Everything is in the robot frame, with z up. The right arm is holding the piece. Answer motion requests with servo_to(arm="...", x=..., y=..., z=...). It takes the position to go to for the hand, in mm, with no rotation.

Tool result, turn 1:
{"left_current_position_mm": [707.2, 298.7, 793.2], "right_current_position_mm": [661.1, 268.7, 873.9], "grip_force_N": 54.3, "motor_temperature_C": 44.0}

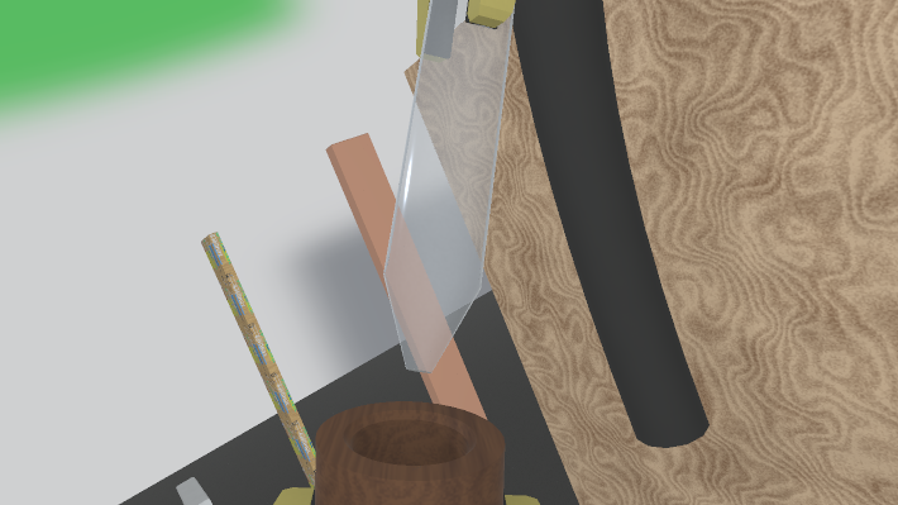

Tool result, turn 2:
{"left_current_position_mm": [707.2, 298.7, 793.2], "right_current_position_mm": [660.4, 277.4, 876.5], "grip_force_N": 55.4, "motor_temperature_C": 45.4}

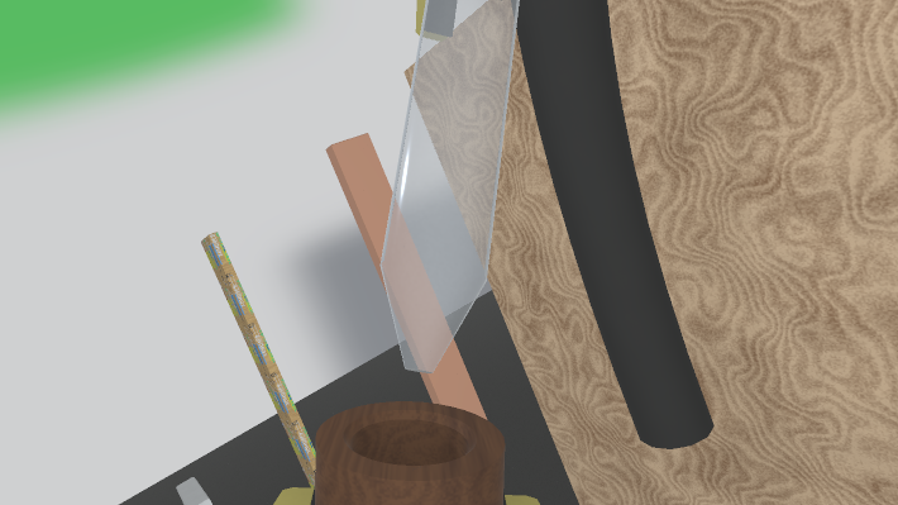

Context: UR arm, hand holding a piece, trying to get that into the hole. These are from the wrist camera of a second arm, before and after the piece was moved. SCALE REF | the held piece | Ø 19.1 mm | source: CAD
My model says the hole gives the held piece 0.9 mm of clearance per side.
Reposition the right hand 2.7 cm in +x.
servo_to(arm="right", x=687.4, y=277.4, z=876.5)
